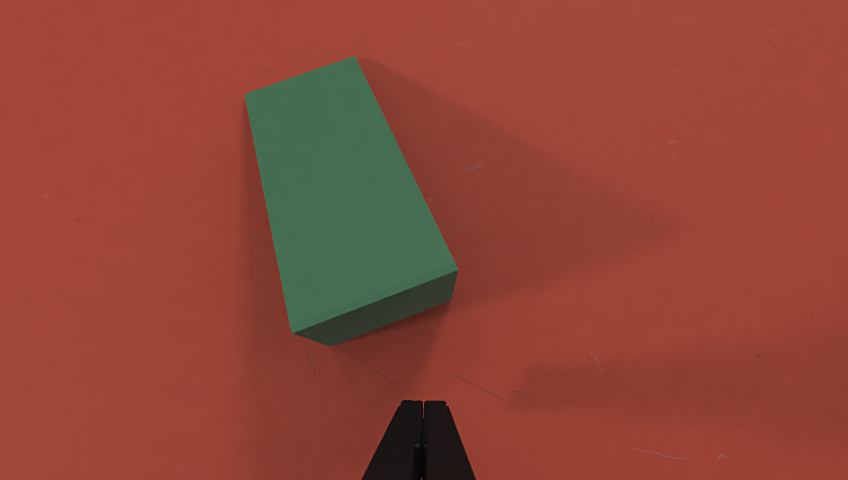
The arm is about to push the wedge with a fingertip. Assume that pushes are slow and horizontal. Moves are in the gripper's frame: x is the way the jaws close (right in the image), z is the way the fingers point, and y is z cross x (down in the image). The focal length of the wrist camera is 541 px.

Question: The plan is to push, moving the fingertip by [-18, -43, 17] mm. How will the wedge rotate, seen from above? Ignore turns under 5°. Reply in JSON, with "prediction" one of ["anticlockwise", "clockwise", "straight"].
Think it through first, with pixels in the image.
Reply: The push goes from [423, 422] to [362, 257].
In the image, it goes mostly up.
The center of mass is at [350, 215]. Projected to the push's height, it's at [347, 210].
The push's line passes through the center of mass.
Pushing up, through the center of mass, slides it with almost no turn.
Answer: {"prediction": "straight"}
